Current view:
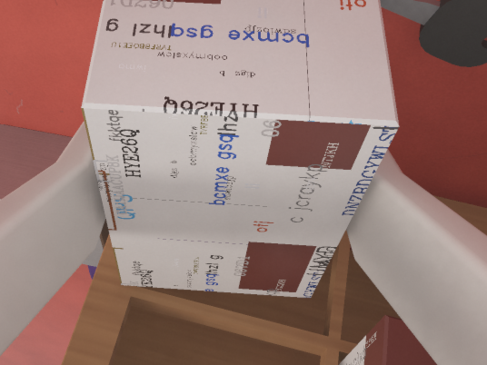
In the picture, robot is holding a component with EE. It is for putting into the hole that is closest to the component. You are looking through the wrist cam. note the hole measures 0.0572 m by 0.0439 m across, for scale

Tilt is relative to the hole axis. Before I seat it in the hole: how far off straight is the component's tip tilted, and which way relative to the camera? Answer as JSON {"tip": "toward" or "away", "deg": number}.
{"tip": "away", "deg": 2.5}
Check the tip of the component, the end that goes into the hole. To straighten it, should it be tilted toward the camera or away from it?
Toward the camera
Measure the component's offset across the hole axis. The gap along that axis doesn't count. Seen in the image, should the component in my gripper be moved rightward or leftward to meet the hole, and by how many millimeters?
Rightward, 9.0 mm
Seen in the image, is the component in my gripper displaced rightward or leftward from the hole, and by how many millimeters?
Leftward, 9.0 mm
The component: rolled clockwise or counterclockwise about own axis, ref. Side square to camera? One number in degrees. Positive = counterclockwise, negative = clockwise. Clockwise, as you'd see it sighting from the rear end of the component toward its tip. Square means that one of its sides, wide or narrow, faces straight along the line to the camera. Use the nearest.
3.7
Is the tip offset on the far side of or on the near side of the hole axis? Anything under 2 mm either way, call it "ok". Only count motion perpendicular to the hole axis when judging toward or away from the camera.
ok
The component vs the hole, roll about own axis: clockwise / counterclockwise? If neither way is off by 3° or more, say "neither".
counterclockwise
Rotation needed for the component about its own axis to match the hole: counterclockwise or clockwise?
clockwise
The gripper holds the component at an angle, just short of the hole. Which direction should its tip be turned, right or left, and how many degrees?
Left, 2.5 degrees
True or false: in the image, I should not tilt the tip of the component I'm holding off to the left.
False
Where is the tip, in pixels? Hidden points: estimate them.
[217, 228]
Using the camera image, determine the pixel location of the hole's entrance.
[244, 244]
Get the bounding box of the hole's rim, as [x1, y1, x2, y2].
[134, 166, 343, 336]
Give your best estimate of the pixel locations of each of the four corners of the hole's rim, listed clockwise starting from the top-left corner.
[172, 166], [343, 207], [328, 336], [134, 285]
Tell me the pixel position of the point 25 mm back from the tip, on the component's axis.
[222, 186]
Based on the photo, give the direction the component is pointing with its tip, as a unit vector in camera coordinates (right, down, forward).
[0.00, 0.53, 0.85]
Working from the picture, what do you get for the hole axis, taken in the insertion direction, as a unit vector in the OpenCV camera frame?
[-0.06, 0.56, 0.83]
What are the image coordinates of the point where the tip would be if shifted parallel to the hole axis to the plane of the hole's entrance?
[216, 235]
